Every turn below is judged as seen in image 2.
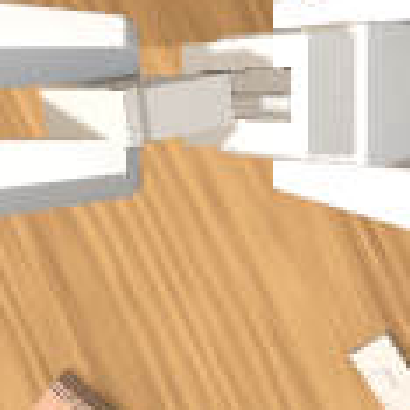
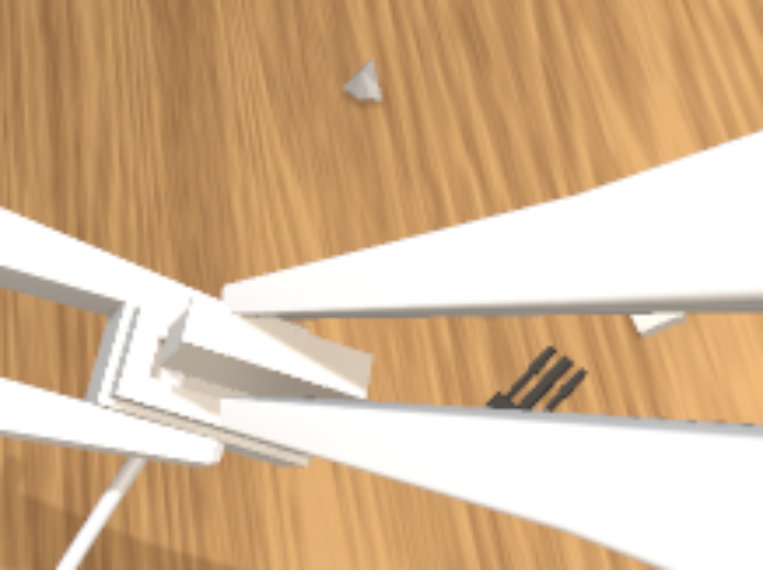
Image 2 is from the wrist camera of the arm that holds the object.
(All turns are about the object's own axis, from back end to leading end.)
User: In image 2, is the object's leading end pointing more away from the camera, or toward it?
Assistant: Away
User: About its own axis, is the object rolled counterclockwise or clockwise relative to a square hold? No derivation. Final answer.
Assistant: Clockwise
